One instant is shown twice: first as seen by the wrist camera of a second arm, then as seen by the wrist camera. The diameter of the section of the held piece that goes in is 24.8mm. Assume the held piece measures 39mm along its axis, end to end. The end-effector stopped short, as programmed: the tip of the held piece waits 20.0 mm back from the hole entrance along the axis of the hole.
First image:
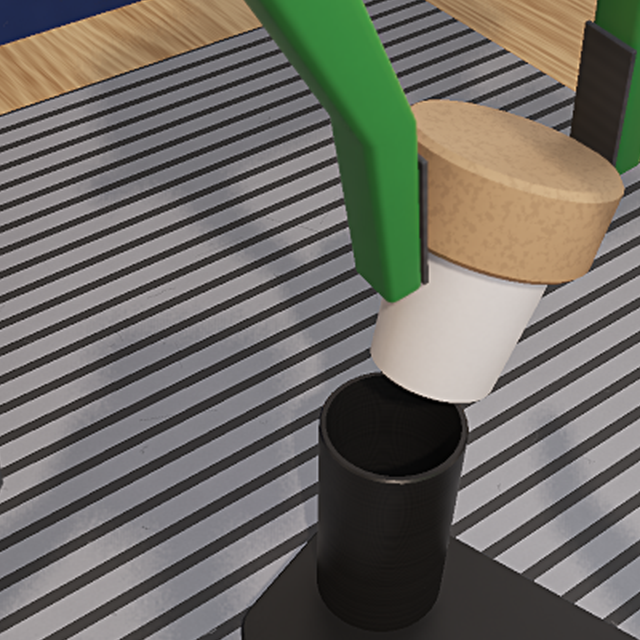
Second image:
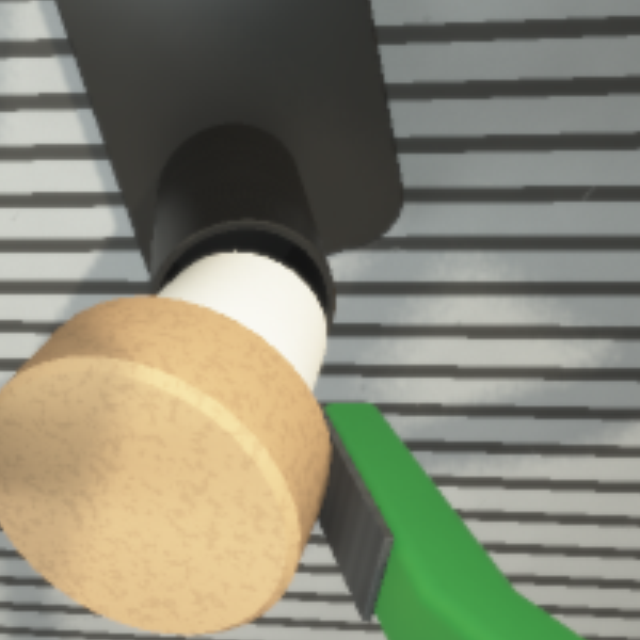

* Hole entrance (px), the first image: (393, 423)
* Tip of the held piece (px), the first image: (431, 365)
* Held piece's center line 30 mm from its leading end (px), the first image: (493, 201)
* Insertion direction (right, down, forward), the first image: [-0.02, 0.65, 0.76]
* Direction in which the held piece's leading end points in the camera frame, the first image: [-0.26, 0.79, 0.55]
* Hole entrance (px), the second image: (239, 309)
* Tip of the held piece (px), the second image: (241, 330)
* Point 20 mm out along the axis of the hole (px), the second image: (247, 374)
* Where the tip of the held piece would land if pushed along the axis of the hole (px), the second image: (235, 268)
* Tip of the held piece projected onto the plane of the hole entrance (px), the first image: (421, 442)
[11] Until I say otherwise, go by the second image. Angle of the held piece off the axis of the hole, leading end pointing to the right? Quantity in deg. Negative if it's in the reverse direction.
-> 20
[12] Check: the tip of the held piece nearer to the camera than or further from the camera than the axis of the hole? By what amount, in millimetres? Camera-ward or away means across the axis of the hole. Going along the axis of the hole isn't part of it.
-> Nearer, 6.8 mm
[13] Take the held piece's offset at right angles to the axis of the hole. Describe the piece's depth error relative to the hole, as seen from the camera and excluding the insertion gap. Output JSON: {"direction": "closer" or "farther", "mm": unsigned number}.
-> {"direction": "closer", "mm": 6.8}
